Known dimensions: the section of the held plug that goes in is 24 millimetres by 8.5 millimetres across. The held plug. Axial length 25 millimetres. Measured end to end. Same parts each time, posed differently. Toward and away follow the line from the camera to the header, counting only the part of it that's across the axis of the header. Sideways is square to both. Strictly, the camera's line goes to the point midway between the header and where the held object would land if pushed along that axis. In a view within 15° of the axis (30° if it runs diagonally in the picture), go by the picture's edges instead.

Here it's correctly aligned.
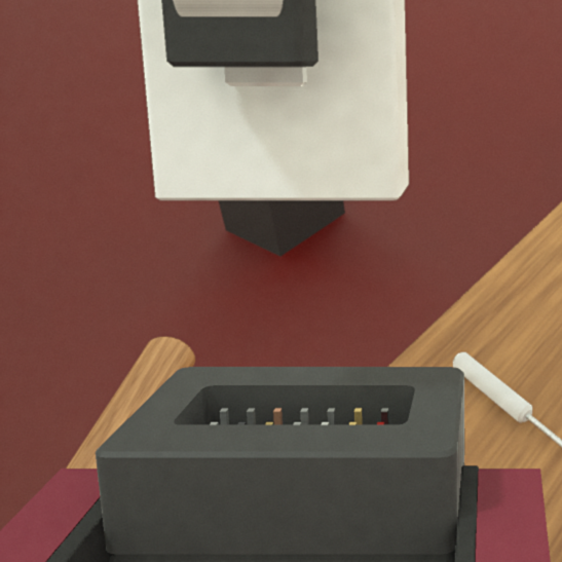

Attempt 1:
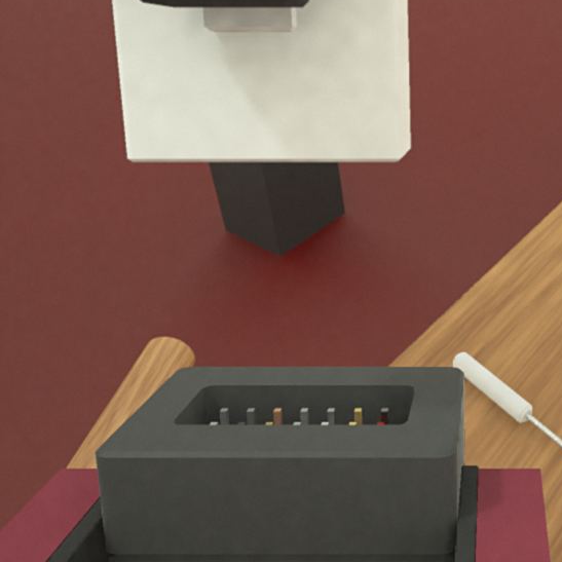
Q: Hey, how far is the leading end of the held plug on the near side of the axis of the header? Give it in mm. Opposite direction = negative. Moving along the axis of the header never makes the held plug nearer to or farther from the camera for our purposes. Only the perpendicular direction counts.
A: 6.7
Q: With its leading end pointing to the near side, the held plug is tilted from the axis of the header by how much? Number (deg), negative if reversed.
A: 0

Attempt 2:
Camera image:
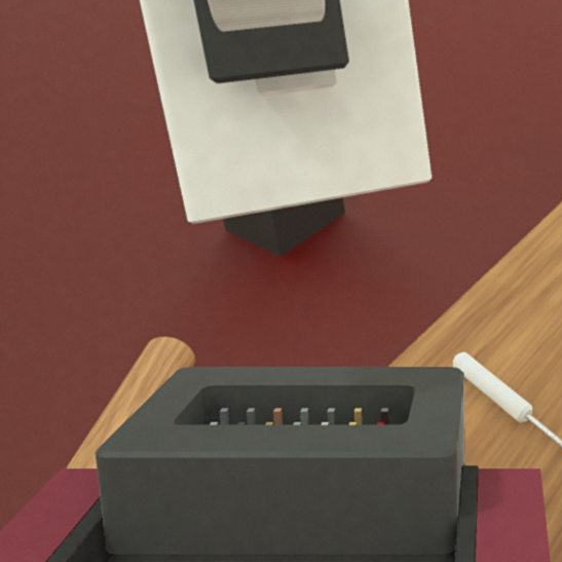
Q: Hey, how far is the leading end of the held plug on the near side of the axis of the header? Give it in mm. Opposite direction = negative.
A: -0.3
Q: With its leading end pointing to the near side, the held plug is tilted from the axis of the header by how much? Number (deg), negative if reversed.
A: -1

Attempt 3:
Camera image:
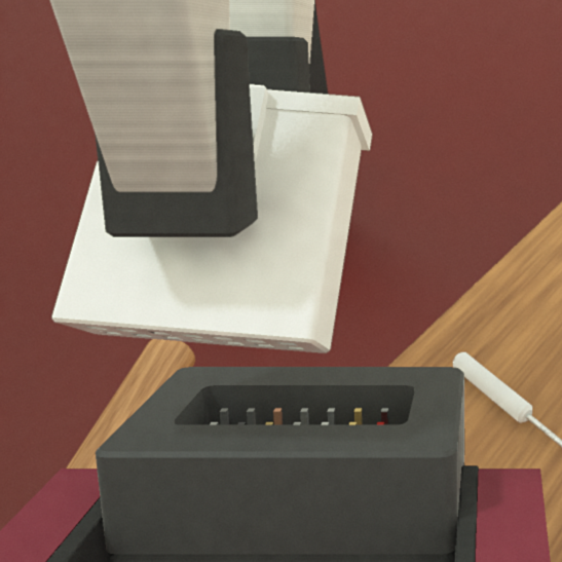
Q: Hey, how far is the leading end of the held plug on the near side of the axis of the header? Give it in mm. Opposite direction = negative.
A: 5.1
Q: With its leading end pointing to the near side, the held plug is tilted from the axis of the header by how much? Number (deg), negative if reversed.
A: 28

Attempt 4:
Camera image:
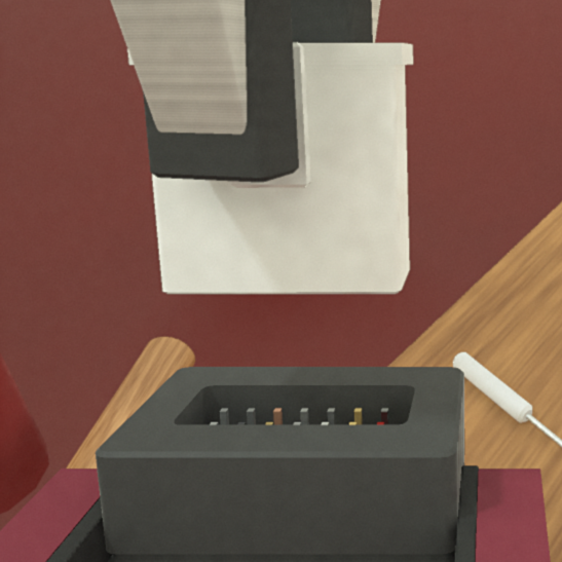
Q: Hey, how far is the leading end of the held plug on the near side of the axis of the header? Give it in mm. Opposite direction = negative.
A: 0.1
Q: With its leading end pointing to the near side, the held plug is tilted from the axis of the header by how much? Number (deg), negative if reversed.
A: 0

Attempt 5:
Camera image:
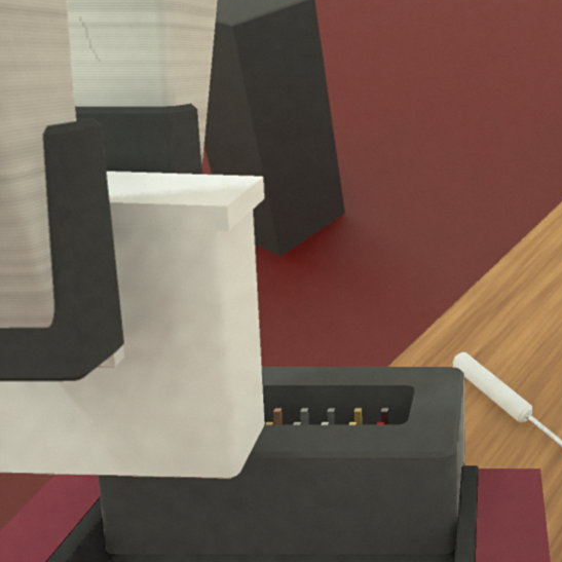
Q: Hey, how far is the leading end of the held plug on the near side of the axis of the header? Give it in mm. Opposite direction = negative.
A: 7.0
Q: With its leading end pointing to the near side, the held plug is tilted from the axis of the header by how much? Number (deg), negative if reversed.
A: -5

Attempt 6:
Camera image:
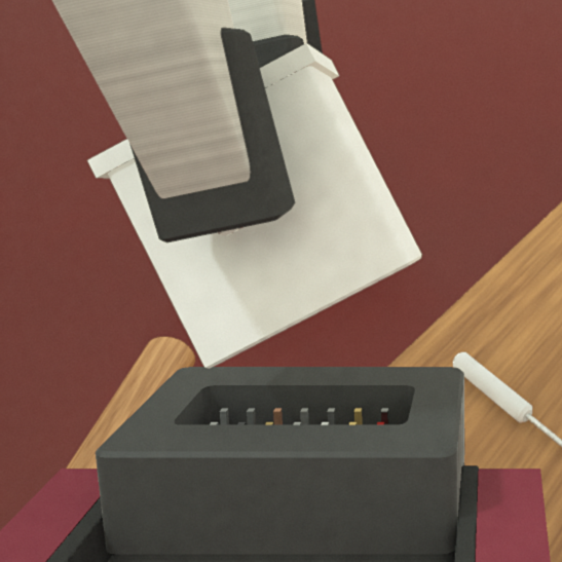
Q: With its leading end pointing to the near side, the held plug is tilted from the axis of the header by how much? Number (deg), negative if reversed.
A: 19

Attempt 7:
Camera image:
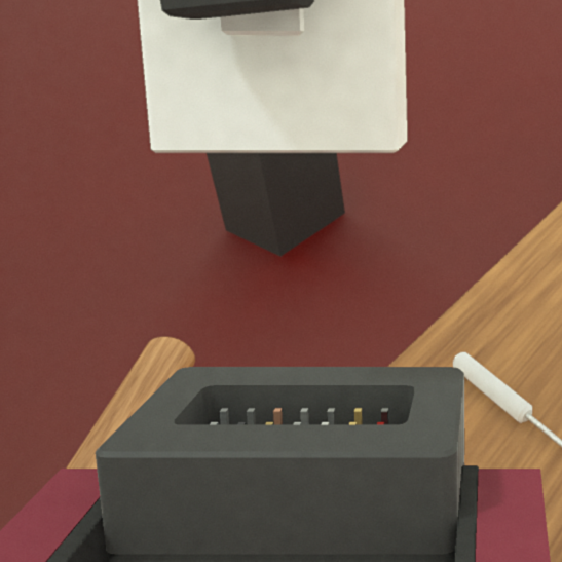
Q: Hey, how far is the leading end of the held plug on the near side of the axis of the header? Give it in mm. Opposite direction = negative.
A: -0.1
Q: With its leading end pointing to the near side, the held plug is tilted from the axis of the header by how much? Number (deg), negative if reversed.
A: 0
